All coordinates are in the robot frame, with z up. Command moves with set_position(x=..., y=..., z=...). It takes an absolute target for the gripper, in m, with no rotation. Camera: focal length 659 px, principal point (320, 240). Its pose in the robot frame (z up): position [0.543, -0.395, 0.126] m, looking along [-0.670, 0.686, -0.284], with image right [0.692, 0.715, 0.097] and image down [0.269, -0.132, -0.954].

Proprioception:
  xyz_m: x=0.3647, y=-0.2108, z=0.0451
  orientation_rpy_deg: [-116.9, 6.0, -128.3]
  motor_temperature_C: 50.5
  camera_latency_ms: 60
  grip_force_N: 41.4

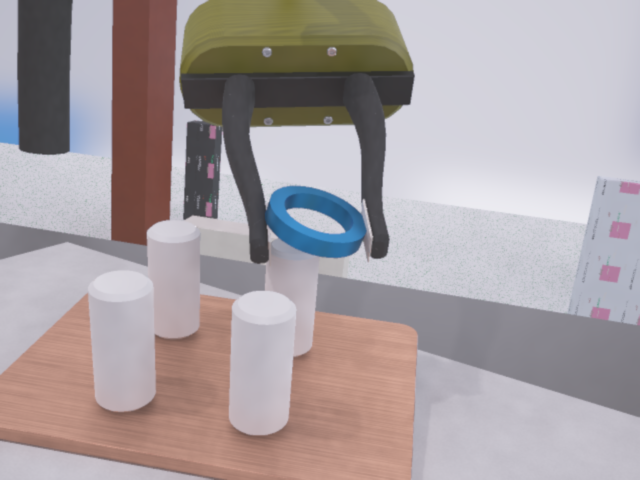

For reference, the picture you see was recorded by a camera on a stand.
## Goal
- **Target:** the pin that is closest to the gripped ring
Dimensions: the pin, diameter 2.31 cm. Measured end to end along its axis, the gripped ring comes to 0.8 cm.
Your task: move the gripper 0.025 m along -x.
set_position(x=0.3397, y=-0.2108, z=0.0451)
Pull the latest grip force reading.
41.4 N
